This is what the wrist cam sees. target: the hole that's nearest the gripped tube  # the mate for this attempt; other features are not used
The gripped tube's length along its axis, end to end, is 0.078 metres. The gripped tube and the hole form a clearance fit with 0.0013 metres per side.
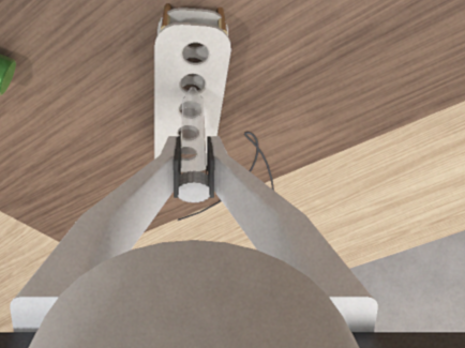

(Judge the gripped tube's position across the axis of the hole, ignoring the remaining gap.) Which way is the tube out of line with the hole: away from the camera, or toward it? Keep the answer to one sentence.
It is out of line away from the camera.
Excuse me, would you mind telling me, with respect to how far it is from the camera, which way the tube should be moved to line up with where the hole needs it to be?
Nearer the camera
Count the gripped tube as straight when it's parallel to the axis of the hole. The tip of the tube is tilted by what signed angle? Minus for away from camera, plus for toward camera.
+2°
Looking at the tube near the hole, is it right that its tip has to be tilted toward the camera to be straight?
No
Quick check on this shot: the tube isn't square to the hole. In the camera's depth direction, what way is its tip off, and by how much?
Toward the camera, 2°
